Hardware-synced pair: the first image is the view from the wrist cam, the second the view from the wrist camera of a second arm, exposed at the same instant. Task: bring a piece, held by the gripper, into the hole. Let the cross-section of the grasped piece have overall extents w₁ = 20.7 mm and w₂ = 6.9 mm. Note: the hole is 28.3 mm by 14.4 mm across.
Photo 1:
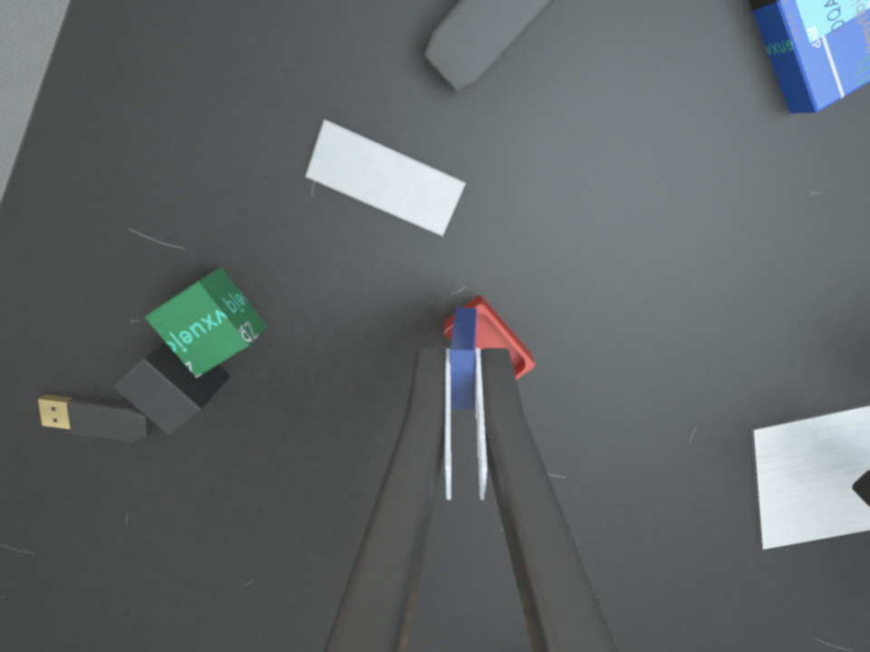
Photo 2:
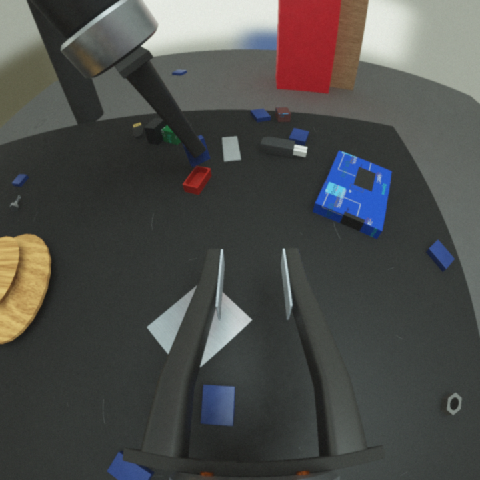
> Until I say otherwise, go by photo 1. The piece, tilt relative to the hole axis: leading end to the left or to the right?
right

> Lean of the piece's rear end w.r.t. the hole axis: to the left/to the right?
left

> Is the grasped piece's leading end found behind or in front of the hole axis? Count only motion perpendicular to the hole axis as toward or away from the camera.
in front

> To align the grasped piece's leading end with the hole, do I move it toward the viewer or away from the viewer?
away

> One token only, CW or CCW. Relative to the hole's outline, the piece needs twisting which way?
CCW

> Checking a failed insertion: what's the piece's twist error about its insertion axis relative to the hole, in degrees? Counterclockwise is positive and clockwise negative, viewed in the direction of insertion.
-39.5°

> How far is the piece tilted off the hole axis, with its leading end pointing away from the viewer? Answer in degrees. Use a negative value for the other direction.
-6.6
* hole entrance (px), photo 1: (489, 349)
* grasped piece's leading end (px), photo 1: (466, 335)
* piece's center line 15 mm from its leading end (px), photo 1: (464, 359)
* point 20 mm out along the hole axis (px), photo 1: (494, 374)
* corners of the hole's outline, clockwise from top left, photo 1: (448, 333), (480, 308), (530, 365), (498, 388)
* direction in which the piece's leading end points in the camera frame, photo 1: [0.10, -0.47, 0.88]
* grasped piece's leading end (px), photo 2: (200, 161)
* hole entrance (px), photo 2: (196, 176)
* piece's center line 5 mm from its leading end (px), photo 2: (199, 157)
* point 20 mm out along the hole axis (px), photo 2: (193, 160)
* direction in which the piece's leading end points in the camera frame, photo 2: [0.18, 0.56, 0.81]
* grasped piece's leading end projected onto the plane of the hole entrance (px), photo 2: (201, 168)
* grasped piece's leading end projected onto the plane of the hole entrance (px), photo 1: (465, 325)

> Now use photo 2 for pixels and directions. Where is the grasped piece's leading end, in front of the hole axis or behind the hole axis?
behind

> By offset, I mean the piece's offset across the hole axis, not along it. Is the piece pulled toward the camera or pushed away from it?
pushed
